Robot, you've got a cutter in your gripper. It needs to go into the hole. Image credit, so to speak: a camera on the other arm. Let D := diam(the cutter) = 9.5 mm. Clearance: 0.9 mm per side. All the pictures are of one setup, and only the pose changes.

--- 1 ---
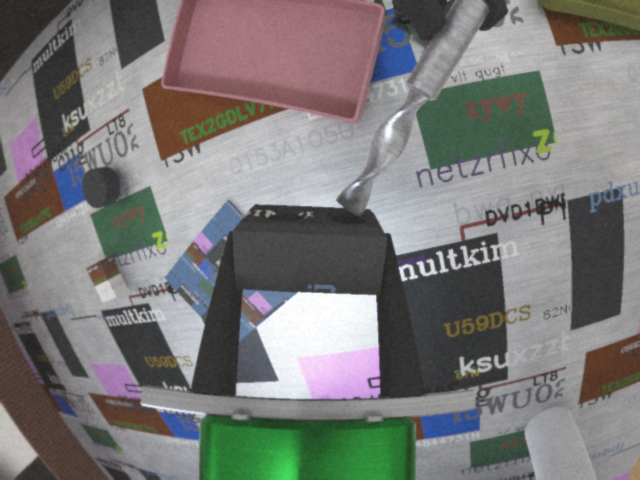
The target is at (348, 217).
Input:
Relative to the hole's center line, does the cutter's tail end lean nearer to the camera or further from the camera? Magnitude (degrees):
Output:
Nearer, 9.5°
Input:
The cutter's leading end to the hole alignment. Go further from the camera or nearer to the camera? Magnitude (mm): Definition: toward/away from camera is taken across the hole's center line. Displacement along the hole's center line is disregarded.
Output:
Nearer, 2.8 mm
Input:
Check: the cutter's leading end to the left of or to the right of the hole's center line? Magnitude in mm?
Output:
Left, 0.1 mm
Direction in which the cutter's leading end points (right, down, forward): [-0.46, 0.75, 0.47]

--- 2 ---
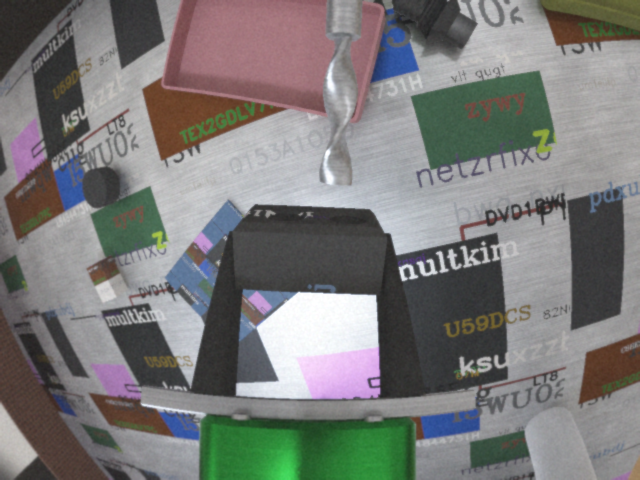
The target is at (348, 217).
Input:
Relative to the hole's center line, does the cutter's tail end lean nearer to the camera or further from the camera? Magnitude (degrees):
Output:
Nearer, 3.5°
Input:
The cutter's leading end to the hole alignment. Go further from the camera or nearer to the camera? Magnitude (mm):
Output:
Further, 3.9 mm
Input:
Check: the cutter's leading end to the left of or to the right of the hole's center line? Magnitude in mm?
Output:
Left, 4.4 mm
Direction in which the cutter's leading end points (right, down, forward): [-0.04, 0.92, 0.39]

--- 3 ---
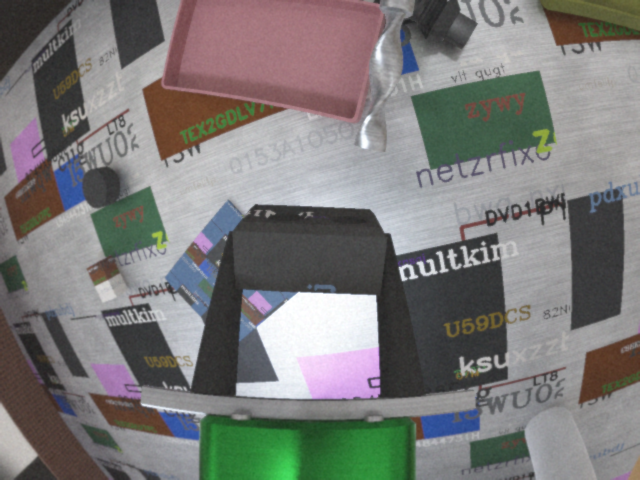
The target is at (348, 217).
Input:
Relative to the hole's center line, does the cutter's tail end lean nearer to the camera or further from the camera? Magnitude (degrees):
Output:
Nearer, 6.6°
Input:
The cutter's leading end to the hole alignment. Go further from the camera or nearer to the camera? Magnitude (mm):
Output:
Nearer, 1.9 mm
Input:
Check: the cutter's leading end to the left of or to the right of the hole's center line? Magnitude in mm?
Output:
Right, 4.9 mm
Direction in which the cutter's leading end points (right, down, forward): [-0.16, 0.88, 0.45]

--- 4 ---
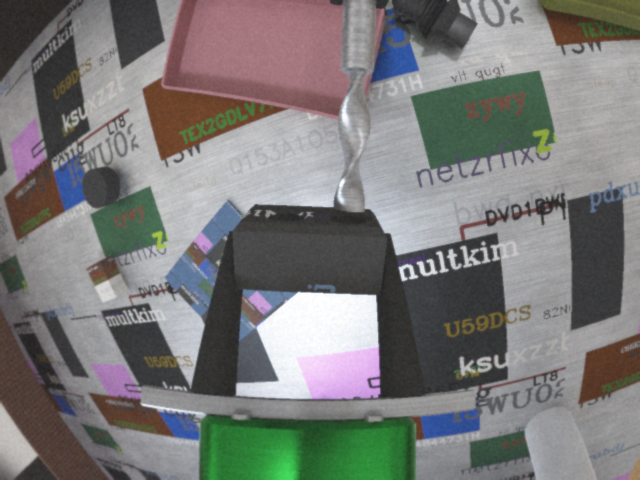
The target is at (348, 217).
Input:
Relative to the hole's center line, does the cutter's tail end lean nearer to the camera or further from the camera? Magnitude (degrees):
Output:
0.0°
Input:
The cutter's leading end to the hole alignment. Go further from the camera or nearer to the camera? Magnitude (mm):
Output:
0.0 mm
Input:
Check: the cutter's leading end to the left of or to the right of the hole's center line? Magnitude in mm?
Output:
0.0 mm
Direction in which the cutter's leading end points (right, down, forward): [-0.04, 0.94, 0.34]

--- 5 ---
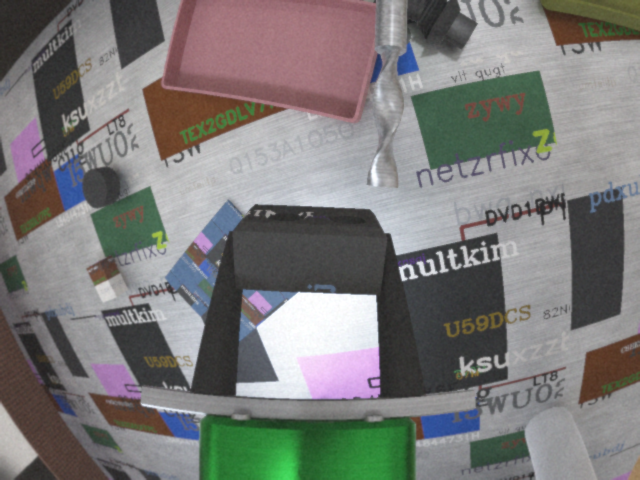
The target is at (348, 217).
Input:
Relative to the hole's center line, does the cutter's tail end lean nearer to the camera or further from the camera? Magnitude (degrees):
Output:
Further, 4.5°
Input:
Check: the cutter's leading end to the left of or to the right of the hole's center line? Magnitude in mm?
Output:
Right, 9.4 mm
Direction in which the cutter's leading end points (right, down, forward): [-0.05, 0.96, 0.26]

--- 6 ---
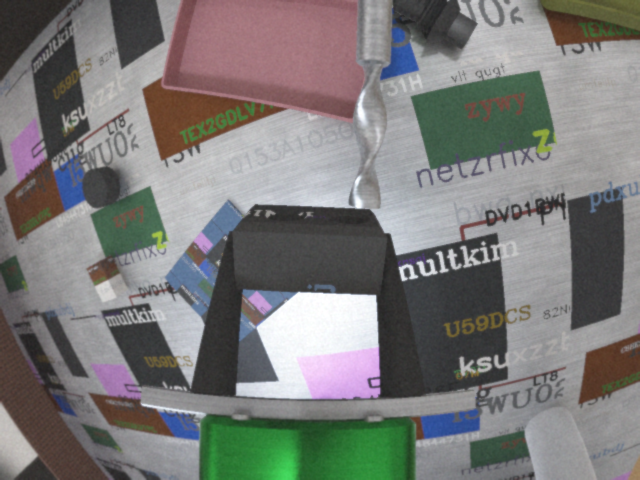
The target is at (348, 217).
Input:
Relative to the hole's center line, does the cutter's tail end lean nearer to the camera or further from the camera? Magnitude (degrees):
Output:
Nearer, 2.2°
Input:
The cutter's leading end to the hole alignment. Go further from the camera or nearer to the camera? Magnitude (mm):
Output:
Further, 2.2 mm
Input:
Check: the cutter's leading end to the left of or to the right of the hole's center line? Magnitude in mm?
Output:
Right, 4.5 mm
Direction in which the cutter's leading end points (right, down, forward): [-0.03, 0.93, 0.37]
